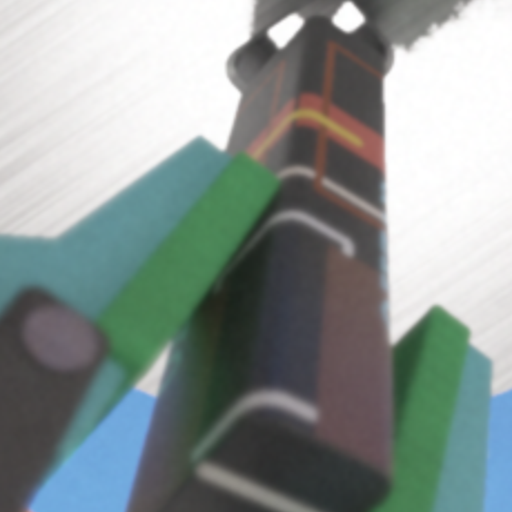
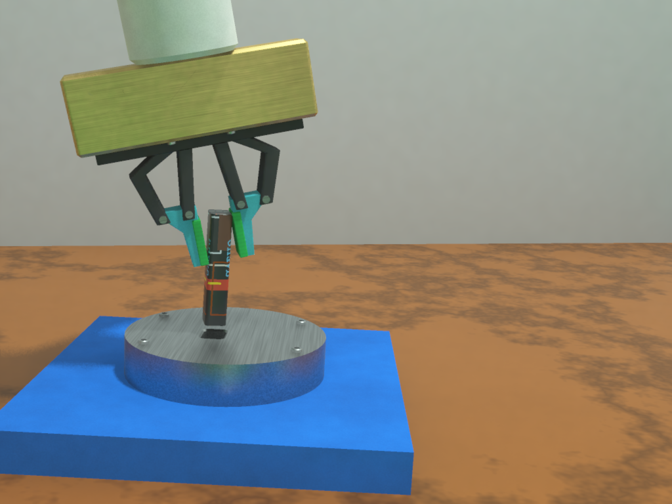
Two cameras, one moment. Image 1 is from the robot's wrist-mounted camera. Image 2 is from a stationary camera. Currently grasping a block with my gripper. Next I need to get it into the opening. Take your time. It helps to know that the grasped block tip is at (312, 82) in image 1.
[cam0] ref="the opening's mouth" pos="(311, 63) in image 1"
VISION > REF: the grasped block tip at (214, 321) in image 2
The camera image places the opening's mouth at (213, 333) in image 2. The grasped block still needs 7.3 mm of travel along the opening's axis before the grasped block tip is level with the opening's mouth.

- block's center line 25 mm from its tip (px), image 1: (298, 187)
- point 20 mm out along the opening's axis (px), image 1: (298, 133)
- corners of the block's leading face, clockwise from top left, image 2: (201, 317), (222, 318), (226, 326), (204, 325)
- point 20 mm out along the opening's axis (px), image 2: (214, 302)
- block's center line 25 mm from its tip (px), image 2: (216, 282)
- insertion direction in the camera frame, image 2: [-0.05, 0.98, 0.19]
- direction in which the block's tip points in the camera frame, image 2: [-0.08, 0.98, 0.19]
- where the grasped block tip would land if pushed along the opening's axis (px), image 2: (213, 333)
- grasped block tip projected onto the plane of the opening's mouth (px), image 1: (316, 59)

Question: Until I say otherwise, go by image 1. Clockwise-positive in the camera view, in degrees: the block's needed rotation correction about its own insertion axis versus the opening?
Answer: 15°

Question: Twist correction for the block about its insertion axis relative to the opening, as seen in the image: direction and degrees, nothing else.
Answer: clockwise 15°

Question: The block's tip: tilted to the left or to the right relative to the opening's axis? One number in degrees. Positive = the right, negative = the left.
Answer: -1

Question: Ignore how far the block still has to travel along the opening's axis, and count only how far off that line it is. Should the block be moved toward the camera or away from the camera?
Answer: away from the camera

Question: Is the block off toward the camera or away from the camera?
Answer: toward the camera

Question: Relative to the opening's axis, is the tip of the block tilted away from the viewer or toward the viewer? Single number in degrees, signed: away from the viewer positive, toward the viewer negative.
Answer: -1

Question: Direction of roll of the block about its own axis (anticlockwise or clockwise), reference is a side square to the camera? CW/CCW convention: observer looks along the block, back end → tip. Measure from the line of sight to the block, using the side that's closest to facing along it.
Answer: clockwise
